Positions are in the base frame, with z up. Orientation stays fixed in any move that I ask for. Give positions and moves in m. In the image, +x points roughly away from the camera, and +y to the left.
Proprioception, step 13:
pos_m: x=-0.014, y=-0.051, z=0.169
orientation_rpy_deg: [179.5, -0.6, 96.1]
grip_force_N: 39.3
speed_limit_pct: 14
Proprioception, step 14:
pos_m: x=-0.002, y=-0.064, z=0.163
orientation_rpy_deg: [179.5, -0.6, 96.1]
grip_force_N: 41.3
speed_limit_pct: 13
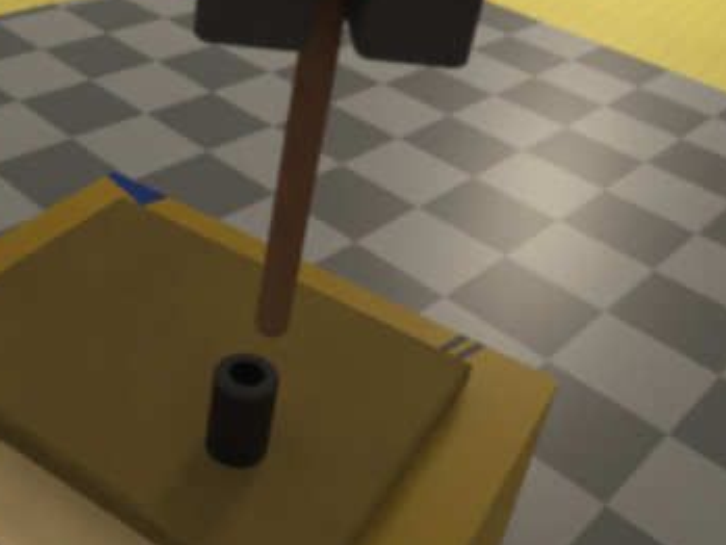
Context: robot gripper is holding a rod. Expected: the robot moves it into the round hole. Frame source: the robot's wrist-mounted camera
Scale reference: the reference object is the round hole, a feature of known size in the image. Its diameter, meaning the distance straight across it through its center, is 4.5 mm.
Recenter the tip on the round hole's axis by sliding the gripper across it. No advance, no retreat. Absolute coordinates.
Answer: x=-0.001, y=-0.062, z=0.163
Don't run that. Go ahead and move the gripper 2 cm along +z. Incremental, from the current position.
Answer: x=0.000, y=0.000, z=0.020
